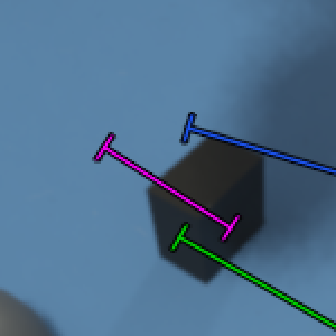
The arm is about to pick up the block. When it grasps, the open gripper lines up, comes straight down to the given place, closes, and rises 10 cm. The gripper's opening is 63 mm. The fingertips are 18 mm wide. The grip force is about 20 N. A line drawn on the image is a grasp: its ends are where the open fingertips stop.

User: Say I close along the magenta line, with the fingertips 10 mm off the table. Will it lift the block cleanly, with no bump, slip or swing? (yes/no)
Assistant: no
